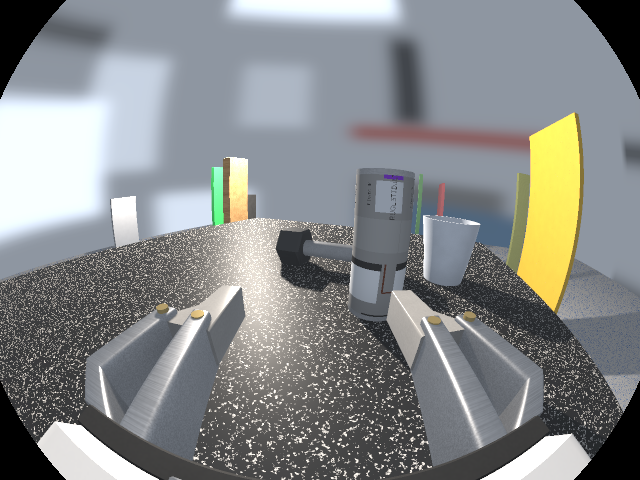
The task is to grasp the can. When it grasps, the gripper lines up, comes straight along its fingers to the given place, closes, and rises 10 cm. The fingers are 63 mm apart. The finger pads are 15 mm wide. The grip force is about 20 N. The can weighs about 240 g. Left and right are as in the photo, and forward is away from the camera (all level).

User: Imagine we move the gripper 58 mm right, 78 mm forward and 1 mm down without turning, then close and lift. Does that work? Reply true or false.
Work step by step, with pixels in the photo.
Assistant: Open fingertips: (353, 256) and (426, 256)
Their height above the table: 66 mm
Way in: clear.
Between the pads: nothing. They close 7 mm short of it.
Answer: false
